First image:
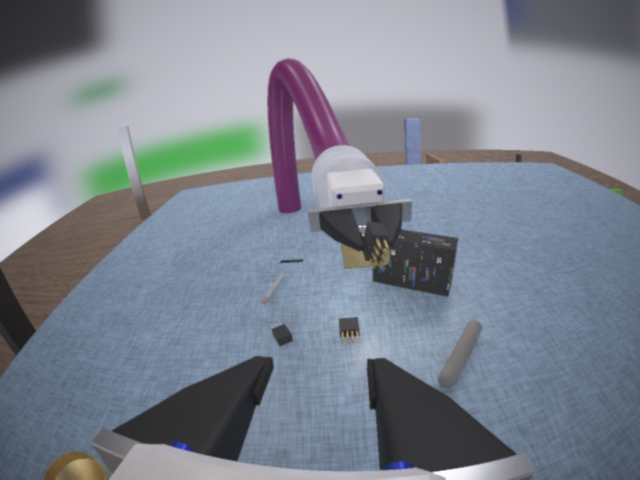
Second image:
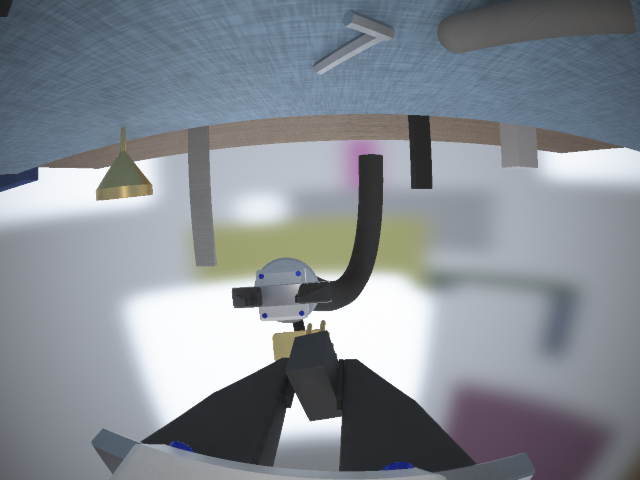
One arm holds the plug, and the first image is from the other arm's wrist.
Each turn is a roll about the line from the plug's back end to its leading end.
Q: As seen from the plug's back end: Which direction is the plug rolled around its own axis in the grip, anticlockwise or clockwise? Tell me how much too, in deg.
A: 15° anticlockwise

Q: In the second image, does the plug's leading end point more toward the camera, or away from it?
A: away
